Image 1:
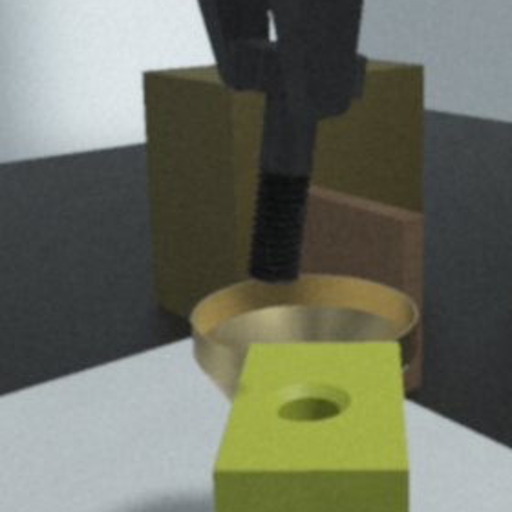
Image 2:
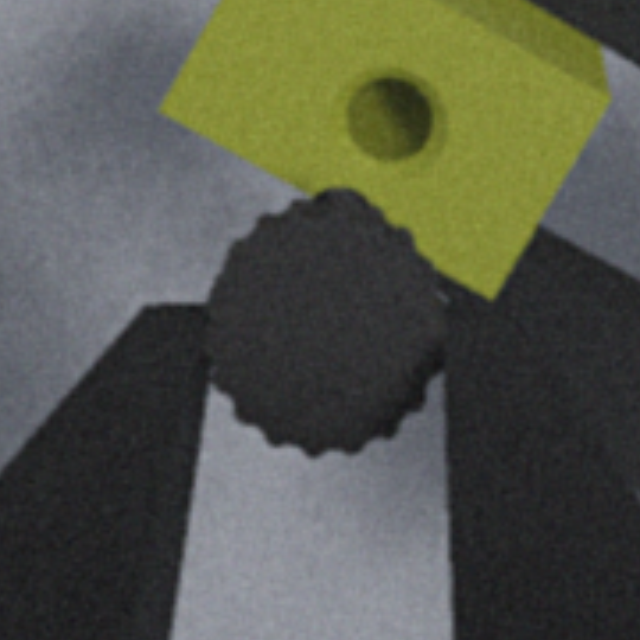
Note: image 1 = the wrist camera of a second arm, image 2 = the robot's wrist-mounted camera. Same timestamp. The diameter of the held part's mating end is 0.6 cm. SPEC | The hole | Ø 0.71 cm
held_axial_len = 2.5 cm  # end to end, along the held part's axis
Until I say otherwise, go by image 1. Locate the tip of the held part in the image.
[273, 276]
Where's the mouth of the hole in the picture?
[308, 401]
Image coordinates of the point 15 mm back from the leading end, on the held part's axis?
[288, 142]
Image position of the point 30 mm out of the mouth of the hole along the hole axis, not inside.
[300, 138]
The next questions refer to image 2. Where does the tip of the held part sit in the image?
[339, 225]
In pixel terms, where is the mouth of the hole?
[388, 124]
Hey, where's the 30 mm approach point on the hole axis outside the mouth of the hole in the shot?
[359, 283]
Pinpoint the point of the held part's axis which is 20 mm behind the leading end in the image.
[327, 309]
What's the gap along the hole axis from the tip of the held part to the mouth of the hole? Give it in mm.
14 mm
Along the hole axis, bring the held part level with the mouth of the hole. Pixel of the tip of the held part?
[355, 154]
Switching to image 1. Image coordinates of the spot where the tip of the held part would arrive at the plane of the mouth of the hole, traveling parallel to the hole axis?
[277, 397]
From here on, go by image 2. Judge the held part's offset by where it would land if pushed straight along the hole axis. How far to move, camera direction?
3 mm toward the camera.
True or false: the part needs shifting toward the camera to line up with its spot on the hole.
True
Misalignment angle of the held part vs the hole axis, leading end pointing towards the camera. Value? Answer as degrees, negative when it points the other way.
-8.2
